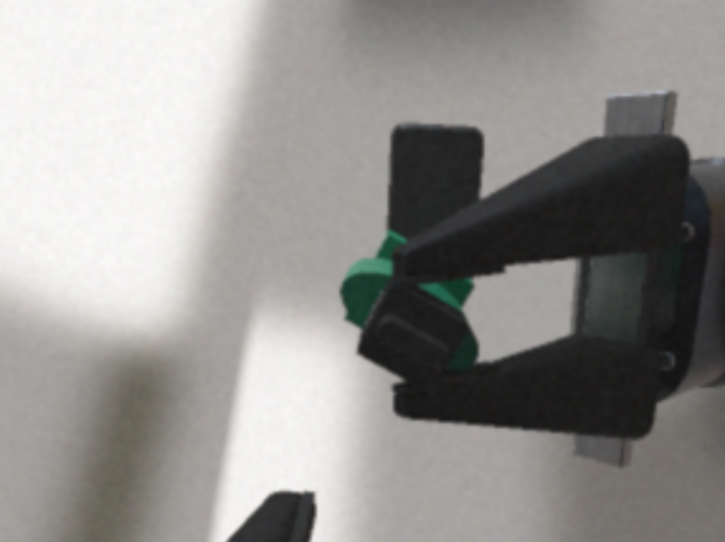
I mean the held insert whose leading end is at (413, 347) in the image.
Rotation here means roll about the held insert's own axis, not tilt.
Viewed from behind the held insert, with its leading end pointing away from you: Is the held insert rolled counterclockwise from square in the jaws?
Yes
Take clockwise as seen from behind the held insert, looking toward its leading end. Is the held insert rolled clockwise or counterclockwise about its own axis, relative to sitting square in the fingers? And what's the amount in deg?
Counterclockwise, 29 deg
